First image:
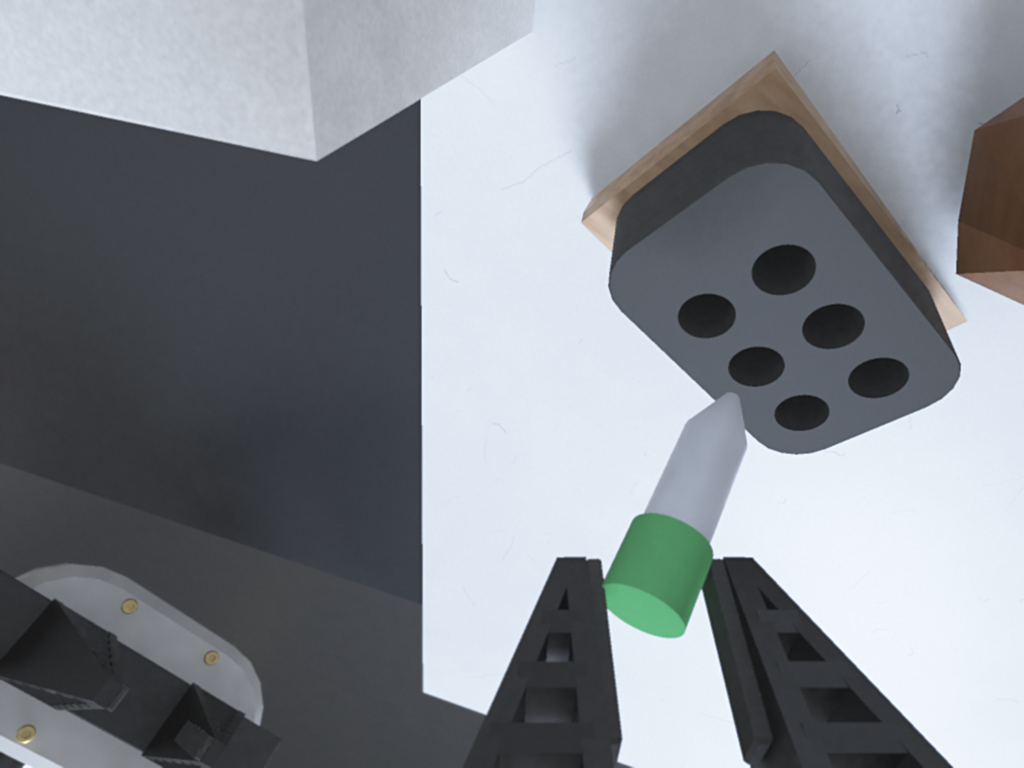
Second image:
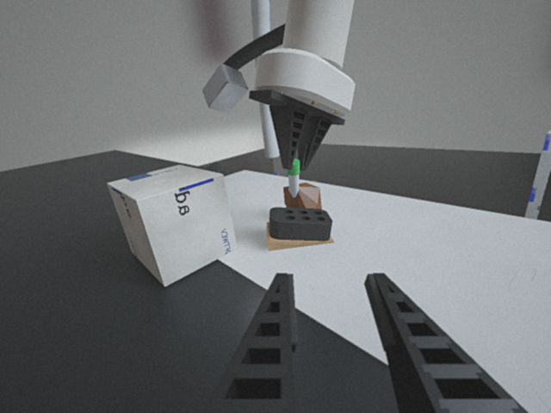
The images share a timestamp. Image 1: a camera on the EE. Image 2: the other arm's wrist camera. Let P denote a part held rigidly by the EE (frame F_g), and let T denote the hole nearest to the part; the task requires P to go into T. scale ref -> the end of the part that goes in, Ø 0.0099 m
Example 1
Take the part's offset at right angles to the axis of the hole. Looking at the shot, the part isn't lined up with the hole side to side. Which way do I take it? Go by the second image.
Left
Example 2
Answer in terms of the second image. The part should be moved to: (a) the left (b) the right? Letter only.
a
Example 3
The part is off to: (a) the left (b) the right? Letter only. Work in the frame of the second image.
b
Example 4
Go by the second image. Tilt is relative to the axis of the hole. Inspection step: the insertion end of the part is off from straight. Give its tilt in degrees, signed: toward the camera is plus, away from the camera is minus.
-18°
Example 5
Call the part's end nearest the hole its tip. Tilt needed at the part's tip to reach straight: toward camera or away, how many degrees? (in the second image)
Toward, 18°
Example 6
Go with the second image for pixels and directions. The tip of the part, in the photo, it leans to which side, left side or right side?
right
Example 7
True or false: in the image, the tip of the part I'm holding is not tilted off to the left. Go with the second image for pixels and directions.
True
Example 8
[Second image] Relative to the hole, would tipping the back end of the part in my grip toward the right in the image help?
Yes
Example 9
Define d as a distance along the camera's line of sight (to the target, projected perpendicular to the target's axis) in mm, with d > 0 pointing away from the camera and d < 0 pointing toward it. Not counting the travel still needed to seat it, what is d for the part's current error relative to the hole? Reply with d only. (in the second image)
3.1
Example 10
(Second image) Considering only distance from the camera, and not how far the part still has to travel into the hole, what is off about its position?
It is too far from the camera
